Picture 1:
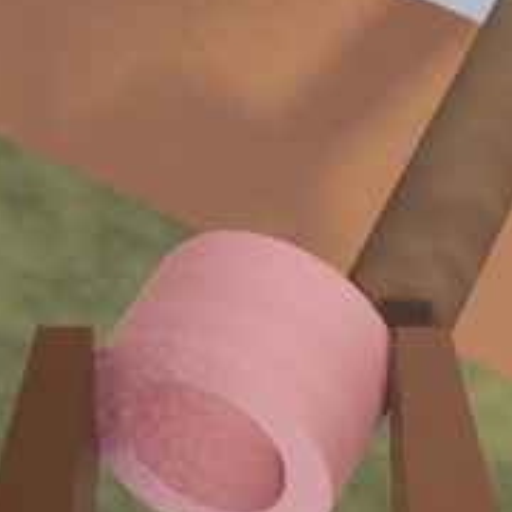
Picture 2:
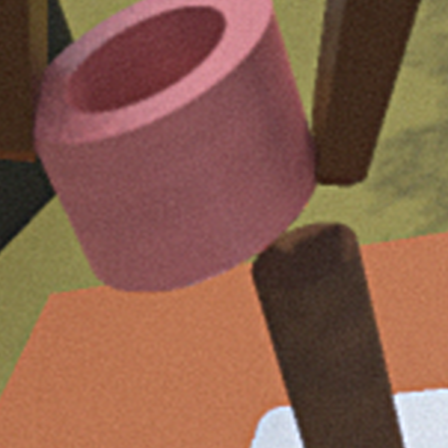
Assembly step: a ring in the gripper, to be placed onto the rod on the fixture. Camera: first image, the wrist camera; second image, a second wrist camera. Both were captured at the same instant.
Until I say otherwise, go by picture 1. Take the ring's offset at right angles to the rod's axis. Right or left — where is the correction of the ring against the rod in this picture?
Right
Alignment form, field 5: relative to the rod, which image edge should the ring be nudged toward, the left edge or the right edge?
Right edge
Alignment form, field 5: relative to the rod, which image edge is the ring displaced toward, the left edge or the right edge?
Left edge
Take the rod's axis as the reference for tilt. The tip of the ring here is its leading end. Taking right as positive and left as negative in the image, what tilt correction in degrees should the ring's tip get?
-3°
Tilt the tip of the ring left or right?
Left
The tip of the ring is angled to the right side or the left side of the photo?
It is angled to the right side.
